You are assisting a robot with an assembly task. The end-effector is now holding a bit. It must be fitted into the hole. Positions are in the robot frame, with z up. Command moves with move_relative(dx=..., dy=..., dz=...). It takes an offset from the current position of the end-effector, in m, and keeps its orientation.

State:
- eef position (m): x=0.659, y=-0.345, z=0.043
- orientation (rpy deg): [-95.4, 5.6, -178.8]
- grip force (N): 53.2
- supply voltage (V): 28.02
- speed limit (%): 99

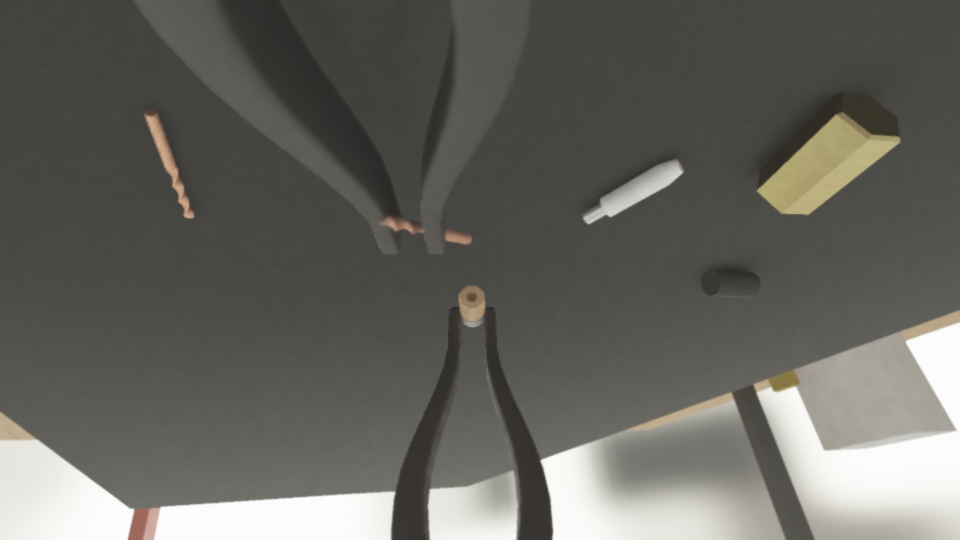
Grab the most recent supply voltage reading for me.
28.02 V
